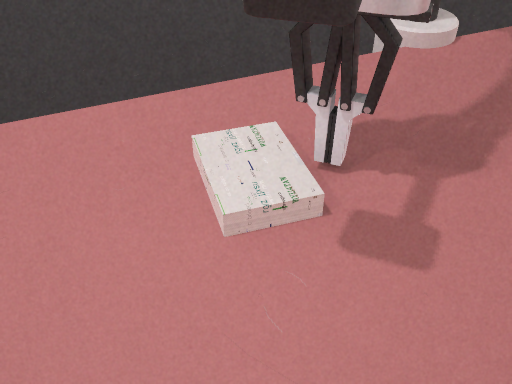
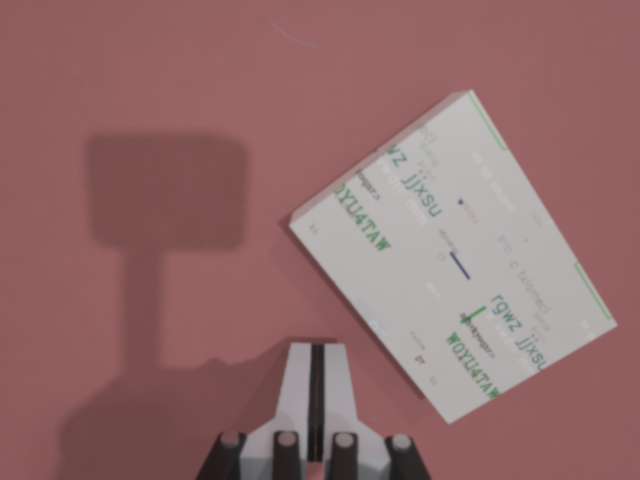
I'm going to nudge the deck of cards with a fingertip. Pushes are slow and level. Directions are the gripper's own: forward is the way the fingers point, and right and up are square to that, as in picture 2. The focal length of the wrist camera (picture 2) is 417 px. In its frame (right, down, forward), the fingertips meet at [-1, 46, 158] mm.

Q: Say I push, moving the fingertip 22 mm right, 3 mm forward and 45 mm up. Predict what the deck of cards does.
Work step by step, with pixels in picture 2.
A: The push goes from [317, 361] to [384, 249].
In picture 2, it goes mostly up.
The center of mass is at [450, 267].
The push's line passes left of the center of mass.
Pushing up, left of the center of mass, turns it clockwise.
Answer: It slides, and turns clockwise by about 25° (seen from above).

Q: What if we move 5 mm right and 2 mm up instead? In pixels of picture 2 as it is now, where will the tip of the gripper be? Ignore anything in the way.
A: [332, 356]

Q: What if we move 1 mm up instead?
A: [317, 358]
